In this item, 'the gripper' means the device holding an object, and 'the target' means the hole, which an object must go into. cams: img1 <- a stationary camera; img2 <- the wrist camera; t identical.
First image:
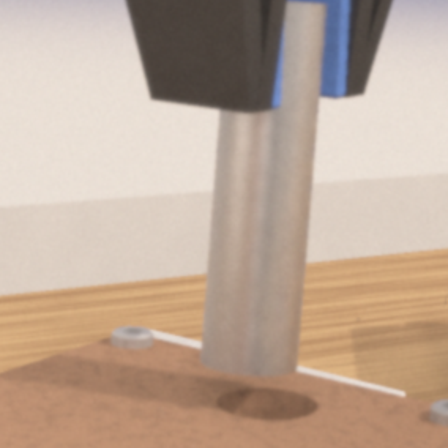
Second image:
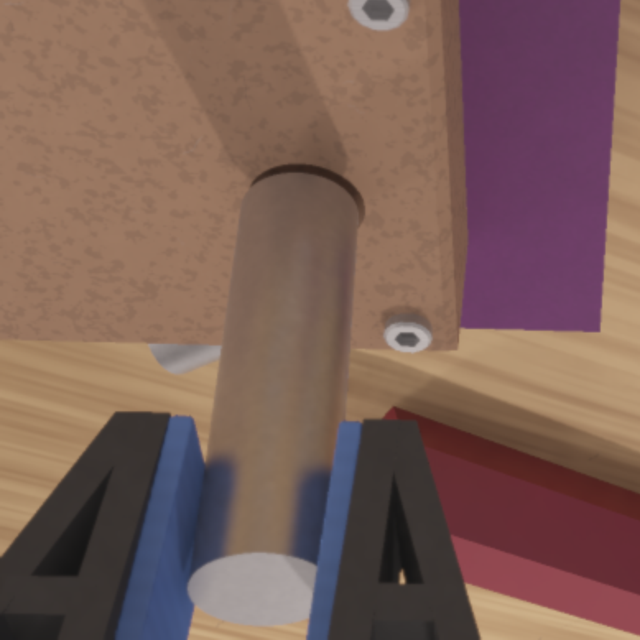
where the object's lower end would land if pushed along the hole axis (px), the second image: (305, 184)
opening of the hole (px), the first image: (267, 403)
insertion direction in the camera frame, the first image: [-0.04, 0.99, 0.15]
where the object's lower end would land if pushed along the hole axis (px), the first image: (247, 398)
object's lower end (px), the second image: (300, 213)
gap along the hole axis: 4 mm

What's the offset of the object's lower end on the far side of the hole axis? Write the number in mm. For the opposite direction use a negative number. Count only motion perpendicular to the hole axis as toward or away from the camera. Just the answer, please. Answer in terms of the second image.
-3

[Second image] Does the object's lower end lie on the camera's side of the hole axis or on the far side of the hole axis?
camera's side
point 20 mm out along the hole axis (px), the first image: (274, 243)
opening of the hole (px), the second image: (306, 205)
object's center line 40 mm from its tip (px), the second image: (266, 543)
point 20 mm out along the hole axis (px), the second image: (278, 348)
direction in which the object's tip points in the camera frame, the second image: [-0.11, -0.74, 0.67]

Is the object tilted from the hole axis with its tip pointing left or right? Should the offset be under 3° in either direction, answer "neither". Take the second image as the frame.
left

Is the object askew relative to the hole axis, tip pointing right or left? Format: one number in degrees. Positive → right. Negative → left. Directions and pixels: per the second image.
-4
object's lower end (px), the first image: (248, 364)

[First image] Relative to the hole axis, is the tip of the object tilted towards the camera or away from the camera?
towards

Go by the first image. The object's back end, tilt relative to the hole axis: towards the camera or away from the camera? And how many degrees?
away, 3°
